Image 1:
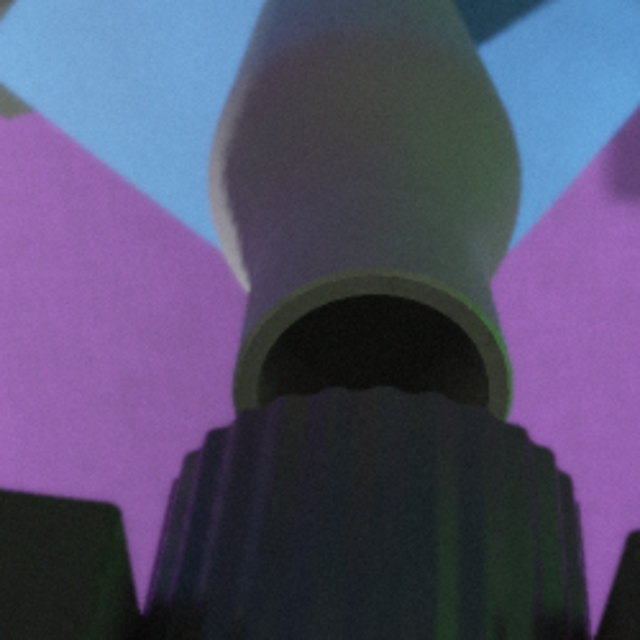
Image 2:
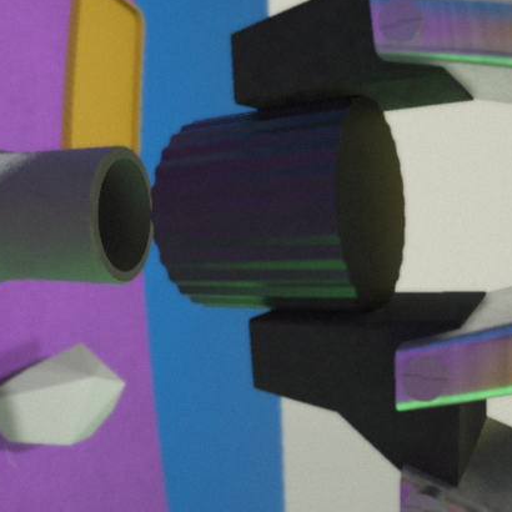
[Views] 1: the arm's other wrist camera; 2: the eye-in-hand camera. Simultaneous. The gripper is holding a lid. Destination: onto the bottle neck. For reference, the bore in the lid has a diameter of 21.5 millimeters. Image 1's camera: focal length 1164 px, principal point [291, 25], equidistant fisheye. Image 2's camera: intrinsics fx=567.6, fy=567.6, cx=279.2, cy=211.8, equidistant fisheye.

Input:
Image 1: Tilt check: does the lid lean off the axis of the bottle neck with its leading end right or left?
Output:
Right
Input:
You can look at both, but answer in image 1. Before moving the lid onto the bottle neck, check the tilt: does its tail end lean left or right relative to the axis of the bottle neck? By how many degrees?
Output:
Left, 4°
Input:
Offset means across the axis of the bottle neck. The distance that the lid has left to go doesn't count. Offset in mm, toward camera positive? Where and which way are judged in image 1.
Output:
-1.4 mm
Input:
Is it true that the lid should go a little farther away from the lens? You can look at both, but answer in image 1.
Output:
No
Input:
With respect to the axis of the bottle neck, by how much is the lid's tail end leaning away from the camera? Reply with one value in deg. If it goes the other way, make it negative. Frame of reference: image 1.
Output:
16
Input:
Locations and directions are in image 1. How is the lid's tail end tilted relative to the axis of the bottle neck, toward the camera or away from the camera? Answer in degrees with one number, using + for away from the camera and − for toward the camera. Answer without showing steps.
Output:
16
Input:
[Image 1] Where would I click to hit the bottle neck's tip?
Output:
[373, 398]
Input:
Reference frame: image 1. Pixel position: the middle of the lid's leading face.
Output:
[373, 527]
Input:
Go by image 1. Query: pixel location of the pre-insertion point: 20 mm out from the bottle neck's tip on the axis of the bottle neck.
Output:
[378, 567]
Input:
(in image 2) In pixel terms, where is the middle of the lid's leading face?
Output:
[212, 213]
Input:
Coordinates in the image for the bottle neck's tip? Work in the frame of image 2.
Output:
[126, 214]
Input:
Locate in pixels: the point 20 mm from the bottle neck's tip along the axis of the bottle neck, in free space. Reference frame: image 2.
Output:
[257, 213]
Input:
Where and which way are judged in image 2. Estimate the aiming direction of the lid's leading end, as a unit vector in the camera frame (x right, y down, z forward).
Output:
[-0.88, 0.05, 0.47]
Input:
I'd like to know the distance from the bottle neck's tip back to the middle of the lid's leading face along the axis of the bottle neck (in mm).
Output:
14.0 mm
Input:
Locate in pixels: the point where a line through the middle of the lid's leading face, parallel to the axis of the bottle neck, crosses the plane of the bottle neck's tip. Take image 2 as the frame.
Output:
[121, 214]
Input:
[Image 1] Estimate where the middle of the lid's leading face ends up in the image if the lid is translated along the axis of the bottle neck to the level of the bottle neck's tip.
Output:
[370, 415]
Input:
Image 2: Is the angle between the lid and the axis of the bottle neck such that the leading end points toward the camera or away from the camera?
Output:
Away
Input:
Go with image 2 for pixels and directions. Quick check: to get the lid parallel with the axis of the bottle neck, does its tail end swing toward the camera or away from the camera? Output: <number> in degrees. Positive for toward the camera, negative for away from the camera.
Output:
-16
